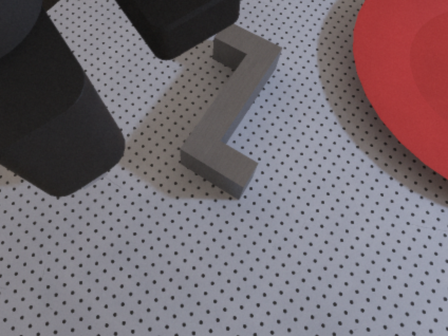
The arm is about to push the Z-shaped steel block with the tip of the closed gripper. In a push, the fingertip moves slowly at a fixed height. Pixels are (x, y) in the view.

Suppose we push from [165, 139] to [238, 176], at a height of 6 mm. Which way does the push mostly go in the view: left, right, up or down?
right

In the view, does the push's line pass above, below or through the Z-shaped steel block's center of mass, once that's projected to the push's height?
Below it

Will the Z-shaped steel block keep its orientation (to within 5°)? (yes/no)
no
